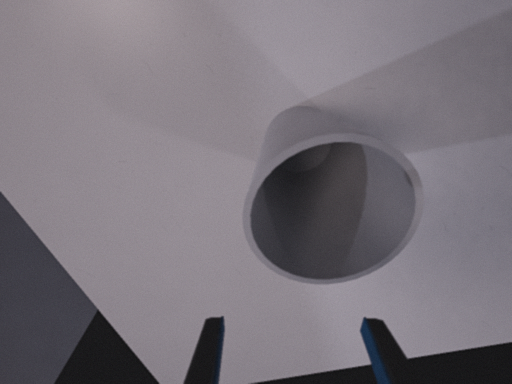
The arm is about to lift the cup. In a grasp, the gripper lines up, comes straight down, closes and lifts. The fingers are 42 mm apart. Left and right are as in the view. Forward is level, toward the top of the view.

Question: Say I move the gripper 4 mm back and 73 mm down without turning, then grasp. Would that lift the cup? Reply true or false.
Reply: true

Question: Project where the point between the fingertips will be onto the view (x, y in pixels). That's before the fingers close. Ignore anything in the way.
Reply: (278, 209)

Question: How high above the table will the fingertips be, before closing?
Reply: 86 mm

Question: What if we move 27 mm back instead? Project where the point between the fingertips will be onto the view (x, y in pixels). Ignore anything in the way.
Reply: (288, 373)

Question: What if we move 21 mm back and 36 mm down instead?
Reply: (281, 283)

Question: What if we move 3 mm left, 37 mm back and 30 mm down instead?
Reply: (275, 318)
